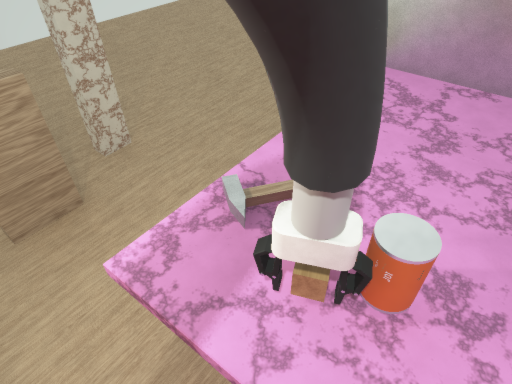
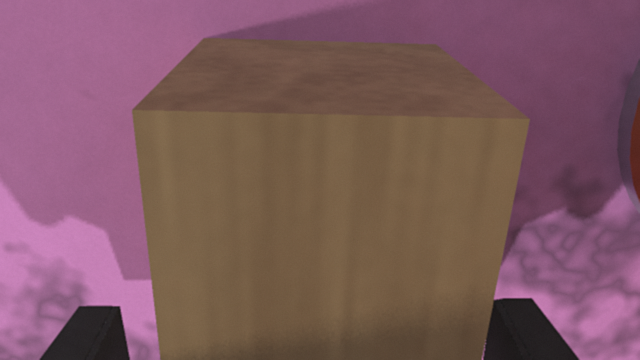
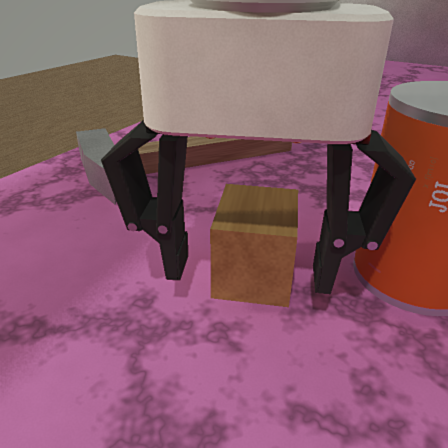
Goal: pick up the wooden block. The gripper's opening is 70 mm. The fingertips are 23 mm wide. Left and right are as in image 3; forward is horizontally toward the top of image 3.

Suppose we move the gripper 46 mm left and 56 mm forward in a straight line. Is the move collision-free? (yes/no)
no
